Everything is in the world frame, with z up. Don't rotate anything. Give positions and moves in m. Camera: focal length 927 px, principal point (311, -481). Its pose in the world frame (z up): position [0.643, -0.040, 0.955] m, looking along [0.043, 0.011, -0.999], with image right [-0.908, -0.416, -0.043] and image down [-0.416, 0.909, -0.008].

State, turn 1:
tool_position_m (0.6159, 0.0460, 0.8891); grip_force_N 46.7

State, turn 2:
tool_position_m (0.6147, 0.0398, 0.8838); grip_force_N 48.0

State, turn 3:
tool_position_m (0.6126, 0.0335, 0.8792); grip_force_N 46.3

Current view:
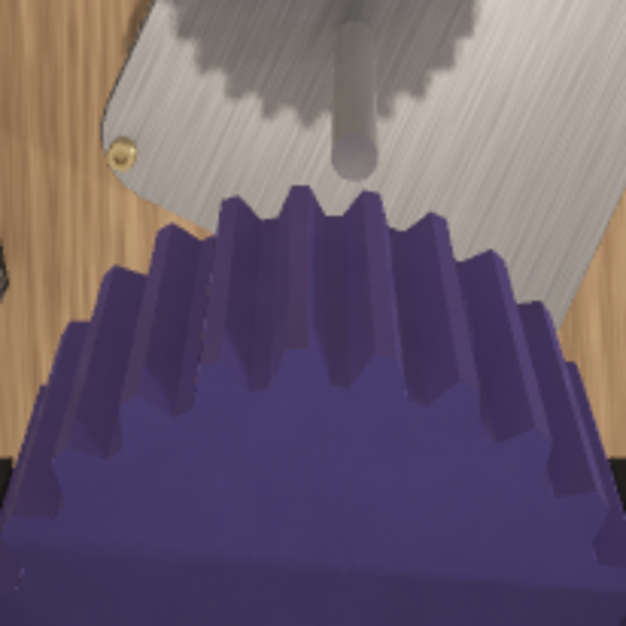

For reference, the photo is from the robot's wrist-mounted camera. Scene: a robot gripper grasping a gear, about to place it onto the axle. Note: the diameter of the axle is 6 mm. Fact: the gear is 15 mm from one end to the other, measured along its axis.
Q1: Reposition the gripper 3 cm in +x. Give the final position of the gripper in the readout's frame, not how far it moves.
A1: (0.6426, 0.0335, 0.8792)

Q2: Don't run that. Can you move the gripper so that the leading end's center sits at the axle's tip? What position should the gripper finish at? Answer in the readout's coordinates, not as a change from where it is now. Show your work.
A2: Now at (0.6126, 0.0335, 0.8792)
Move by (-0.0027, -0.0030, -0.0366)
x: 0.6126 - 0.0027 = 0.6099
y: 0.0335 - 0.0030 = 0.0305
z: 0.8792 - 0.0366 = 0.8426
So: (0.6099, 0.0305, 0.8426)
